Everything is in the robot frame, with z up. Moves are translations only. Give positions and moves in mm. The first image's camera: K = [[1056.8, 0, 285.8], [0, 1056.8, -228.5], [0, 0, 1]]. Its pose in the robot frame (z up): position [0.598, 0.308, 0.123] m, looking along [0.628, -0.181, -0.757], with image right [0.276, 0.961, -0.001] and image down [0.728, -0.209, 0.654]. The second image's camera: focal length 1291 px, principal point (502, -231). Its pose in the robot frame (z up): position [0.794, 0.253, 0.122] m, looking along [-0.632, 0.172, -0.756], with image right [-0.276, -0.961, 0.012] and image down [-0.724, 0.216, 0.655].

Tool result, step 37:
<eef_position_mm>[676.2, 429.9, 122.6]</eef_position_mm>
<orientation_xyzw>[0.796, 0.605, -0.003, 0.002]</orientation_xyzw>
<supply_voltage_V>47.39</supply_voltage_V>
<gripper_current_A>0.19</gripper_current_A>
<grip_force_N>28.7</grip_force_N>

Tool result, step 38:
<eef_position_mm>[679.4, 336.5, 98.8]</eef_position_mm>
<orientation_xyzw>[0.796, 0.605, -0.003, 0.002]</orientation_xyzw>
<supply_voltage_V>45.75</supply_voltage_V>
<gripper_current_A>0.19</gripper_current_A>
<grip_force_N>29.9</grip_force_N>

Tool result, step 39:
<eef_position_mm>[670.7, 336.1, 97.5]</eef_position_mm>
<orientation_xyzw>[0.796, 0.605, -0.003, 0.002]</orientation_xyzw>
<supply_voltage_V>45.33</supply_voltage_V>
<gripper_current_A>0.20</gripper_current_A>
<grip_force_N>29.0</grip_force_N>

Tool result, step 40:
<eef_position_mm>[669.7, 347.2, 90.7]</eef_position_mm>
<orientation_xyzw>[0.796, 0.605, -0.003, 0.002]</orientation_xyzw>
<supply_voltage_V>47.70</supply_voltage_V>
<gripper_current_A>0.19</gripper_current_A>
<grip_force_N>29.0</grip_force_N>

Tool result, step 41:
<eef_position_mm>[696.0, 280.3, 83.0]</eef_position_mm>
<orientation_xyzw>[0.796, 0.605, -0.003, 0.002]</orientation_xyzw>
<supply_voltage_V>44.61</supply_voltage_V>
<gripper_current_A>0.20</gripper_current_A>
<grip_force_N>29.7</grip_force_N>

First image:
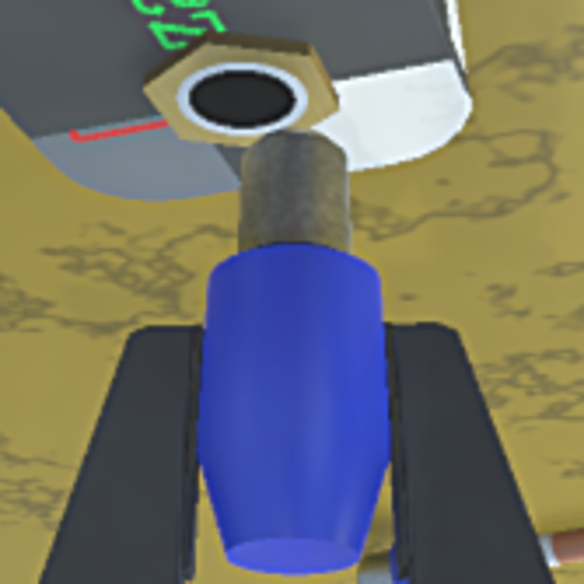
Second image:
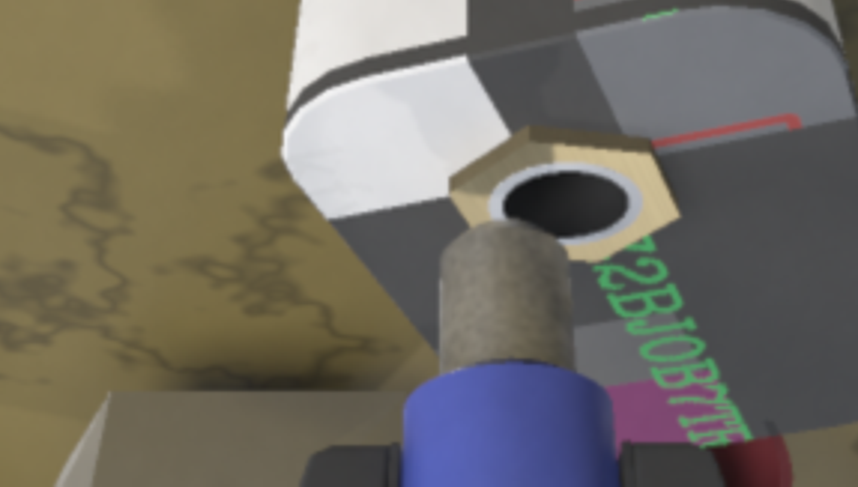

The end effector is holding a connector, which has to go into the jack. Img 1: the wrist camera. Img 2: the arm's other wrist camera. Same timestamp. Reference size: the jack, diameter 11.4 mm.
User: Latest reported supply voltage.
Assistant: 44.61 V

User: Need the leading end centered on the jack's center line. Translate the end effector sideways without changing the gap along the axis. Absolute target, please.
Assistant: [692.9, 275.4, 83.0]

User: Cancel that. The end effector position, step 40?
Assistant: [669.7, 347.2, 90.7]
